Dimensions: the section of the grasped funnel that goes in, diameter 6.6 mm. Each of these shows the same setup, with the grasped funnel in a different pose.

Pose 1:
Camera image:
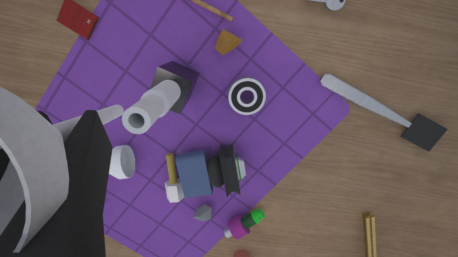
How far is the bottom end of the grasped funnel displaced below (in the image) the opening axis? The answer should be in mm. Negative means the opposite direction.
-9.8

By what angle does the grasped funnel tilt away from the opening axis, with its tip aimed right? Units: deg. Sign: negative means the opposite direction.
0

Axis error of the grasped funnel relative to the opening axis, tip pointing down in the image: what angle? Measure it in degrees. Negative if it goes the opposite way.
+5

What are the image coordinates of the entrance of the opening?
x=136, y=120

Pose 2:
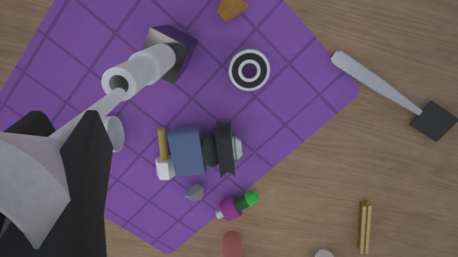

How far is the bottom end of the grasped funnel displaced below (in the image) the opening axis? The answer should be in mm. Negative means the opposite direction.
+3.7

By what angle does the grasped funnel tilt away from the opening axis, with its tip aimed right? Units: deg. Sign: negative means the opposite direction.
+2

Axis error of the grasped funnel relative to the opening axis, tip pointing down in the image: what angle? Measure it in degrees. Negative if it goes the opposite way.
-4

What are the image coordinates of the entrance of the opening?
x=118, y=84

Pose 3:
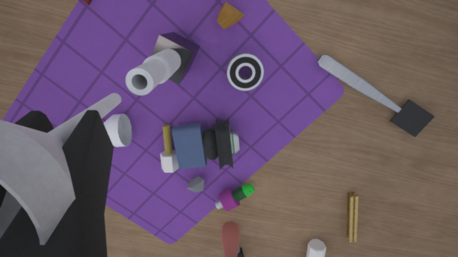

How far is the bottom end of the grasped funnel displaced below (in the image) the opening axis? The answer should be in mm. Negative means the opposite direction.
+1.2

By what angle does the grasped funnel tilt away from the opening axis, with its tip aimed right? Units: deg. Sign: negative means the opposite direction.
0

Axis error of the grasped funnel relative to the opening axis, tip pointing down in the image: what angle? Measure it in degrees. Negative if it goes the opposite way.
0

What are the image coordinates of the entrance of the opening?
x=139, y=82

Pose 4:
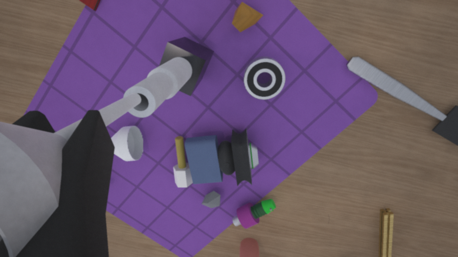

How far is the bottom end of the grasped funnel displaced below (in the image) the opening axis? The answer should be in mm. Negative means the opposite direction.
-2.5

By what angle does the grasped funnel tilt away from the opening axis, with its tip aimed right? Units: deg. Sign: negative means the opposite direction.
+6

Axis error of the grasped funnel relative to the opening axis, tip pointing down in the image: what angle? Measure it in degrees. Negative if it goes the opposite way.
0

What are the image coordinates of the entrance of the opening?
x=139, y=102

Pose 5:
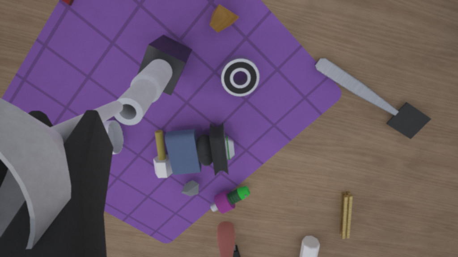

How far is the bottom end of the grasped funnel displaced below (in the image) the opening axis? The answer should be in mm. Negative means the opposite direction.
-7.4

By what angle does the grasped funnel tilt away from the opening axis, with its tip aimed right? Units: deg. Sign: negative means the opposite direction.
+2

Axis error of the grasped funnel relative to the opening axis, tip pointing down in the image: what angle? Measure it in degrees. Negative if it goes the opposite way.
+10

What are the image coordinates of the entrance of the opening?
x=127, y=111

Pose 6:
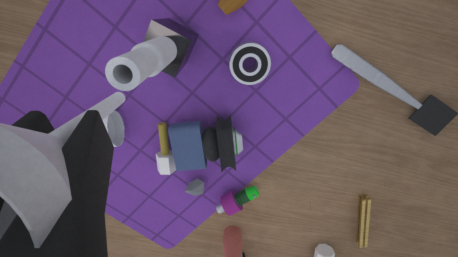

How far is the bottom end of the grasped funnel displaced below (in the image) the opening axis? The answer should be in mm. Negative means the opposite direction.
+9.8

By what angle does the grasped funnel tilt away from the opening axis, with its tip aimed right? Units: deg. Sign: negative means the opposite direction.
+2

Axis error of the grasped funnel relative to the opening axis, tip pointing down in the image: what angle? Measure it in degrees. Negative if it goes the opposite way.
0

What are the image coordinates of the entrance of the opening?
x=122, y=74

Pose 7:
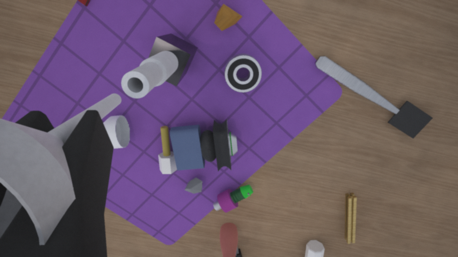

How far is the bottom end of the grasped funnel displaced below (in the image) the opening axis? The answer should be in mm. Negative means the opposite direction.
0.0

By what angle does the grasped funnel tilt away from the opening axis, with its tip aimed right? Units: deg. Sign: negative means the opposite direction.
0

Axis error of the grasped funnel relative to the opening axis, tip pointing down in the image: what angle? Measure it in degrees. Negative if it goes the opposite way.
0

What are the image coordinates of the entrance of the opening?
x=135, y=85

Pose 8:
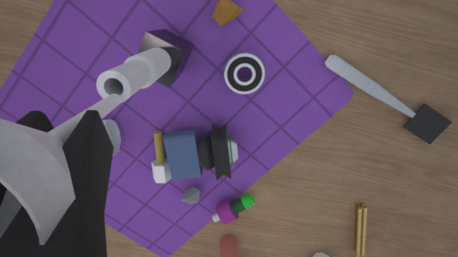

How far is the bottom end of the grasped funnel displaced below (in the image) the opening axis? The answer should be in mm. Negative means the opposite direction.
+4.9

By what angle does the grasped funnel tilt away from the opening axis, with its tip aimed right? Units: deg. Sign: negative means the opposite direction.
0

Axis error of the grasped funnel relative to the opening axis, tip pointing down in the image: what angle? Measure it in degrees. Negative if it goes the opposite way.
0

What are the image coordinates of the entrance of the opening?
x=113, y=87
